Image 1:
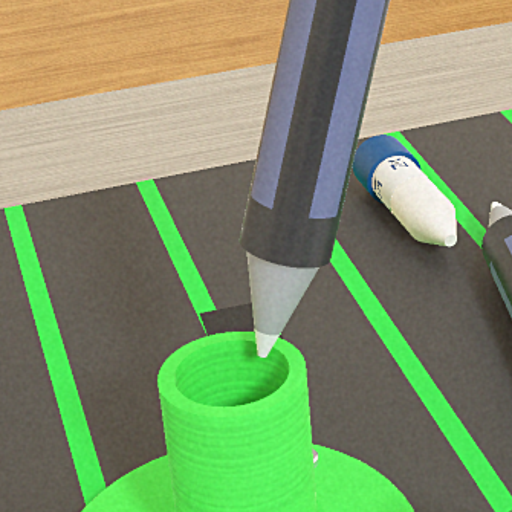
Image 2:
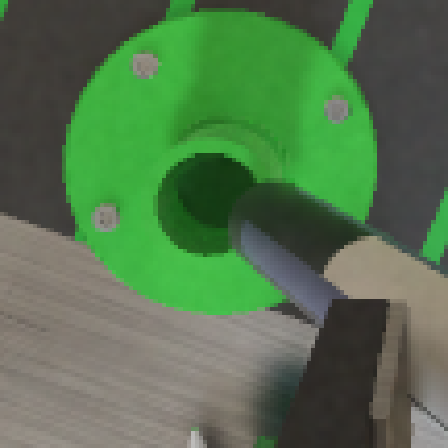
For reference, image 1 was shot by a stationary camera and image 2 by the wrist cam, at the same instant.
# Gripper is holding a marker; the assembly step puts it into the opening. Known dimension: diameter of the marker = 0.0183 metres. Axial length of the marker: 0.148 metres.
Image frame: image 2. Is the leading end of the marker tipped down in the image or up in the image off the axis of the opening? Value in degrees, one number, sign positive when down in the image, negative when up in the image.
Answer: -3

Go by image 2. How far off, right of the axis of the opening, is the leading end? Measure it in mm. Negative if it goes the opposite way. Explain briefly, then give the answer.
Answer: Leading end at [244, 204], opening at [209, 204]
Gap along the axis ≈ 0.4 mm
Pushed straight in, it lands at [244, 203]
Its miss has a component of 35.2 px right
Scale that way ≈ 4.67 px/mm
Offset = 35.2 / 4.67 = 7.5 mm
=> 7.5

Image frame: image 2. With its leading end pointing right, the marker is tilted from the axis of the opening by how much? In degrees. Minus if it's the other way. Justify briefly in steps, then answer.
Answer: Leading end at [244, 204]
50 mm back along its center line: [313, 252]
If it were straight, that would be at [226, 243]
The difference has a component of 85.9 px right
At about 5.64 px/mm, that's 85.9 / 5.64 = 15.2 mm
Its tail end leans asin(15.2 / 50) = 18° that way, so its leading end points left
=> -18

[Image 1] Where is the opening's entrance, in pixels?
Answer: [231, 372]

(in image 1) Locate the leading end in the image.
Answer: [262, 355]

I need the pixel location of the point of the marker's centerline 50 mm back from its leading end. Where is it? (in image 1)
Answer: [313, 119]

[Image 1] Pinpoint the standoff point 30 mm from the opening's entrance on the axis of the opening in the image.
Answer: [217, 239]

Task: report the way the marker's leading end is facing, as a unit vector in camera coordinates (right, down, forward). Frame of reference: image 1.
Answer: [-0.21, 0.93, 0.30]

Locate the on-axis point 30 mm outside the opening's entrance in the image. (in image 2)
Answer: [195, 226]

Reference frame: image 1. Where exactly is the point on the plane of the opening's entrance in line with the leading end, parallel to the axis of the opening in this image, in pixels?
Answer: [262, 357]

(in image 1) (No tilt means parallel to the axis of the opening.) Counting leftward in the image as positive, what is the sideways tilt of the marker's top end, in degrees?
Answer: -16°

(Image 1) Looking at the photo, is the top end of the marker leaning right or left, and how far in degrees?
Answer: Right, 16°
